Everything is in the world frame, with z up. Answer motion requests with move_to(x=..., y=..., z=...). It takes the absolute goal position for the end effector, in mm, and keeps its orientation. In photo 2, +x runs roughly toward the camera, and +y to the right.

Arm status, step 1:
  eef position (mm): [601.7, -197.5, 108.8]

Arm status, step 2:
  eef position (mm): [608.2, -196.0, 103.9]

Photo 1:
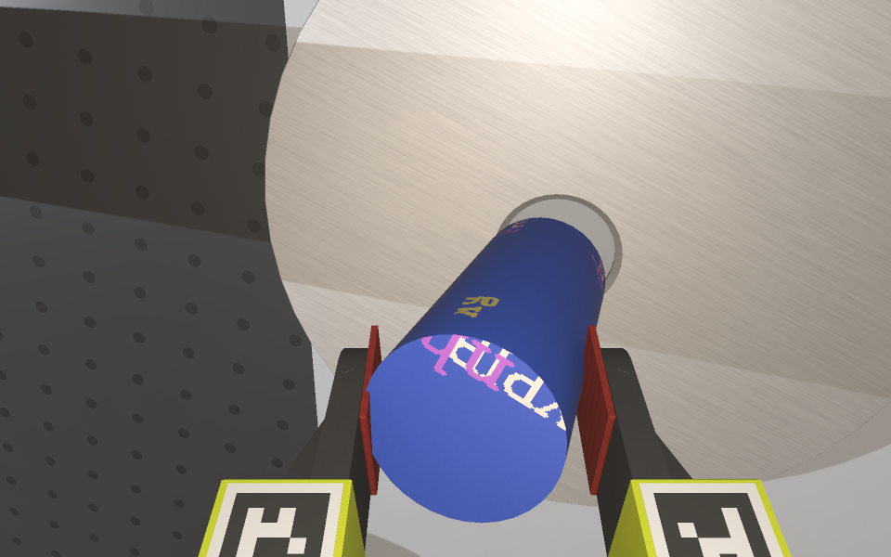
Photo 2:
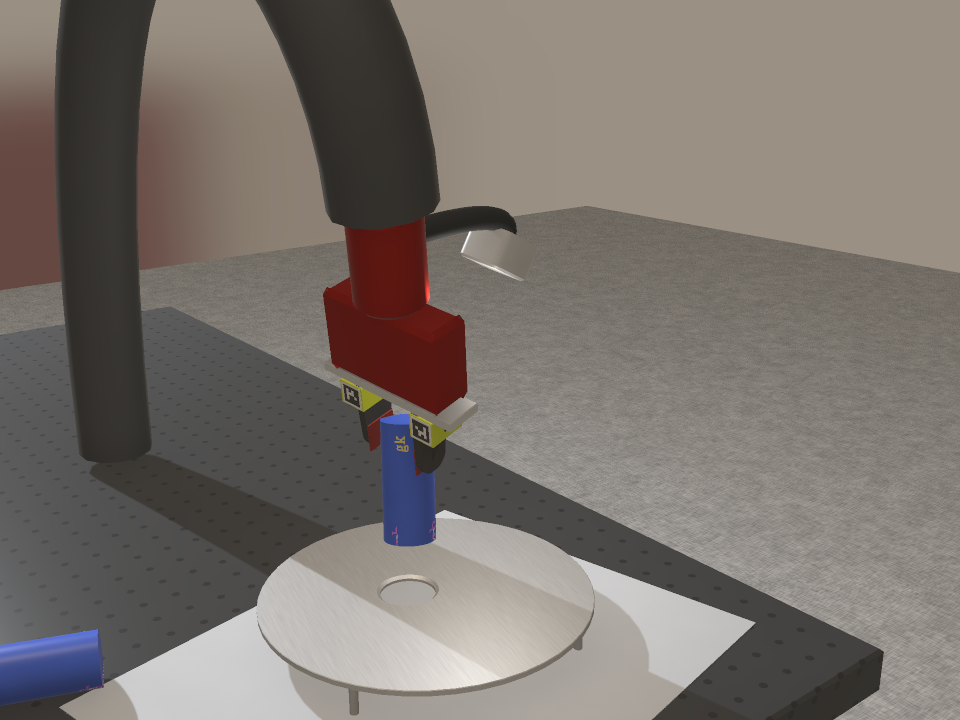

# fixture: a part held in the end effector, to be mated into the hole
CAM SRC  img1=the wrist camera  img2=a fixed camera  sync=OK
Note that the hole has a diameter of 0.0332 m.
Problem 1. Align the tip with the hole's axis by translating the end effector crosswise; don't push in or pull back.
move_to(x=615.3, y=-197.2, z=103.9)
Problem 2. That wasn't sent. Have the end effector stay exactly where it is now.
move_to(x=608.2, y=-196.0, z=103.9)
